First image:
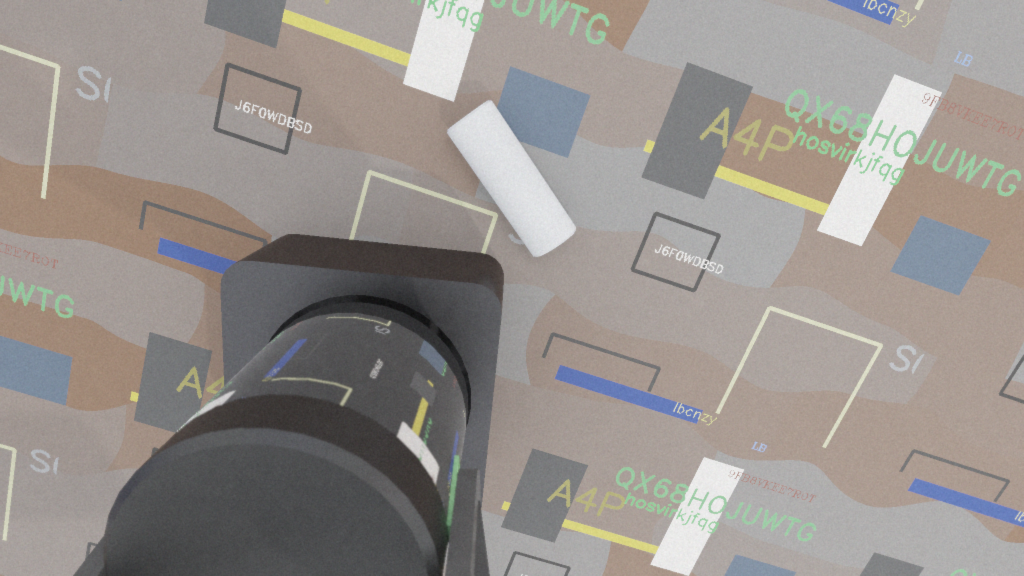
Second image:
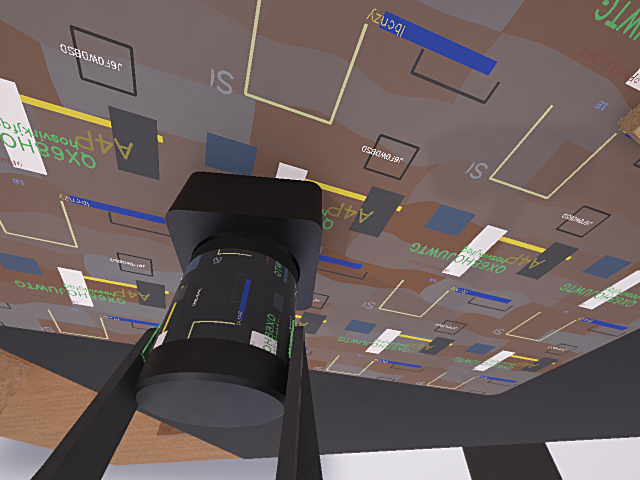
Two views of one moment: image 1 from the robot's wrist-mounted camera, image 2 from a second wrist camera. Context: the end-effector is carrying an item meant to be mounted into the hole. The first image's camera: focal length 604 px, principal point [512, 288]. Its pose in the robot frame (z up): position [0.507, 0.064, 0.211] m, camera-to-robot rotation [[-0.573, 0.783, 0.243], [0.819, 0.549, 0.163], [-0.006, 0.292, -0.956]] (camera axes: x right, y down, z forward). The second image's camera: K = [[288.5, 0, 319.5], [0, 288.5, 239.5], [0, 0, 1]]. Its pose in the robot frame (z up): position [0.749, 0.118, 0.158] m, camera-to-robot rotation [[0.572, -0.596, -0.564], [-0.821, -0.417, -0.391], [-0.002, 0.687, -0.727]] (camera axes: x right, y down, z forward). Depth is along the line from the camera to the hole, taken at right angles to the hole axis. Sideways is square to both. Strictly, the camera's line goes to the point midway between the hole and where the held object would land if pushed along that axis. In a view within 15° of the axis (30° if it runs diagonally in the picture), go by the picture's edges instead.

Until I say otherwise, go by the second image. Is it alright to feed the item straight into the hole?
Yes. It's lined up and straight, so slide it straight in.
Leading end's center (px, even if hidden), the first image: [364, 399]
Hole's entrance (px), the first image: [364, 396]
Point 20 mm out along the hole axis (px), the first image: [347, 429]
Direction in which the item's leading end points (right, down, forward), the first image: [0.01, -0.29, 0.96]
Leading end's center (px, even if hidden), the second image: [245, 272]
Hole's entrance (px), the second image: [246, 271]
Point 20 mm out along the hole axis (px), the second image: [240, 297]
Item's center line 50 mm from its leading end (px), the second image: [227, 348]
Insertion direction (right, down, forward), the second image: [0.00, -0.69, 0.73]
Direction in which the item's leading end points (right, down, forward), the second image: [0.00, -0.69, 0.72]
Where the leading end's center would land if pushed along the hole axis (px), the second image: [246, 270]
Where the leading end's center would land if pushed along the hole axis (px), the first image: [365, 397]

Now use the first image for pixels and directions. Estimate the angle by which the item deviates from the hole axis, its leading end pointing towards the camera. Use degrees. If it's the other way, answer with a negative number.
-0.1
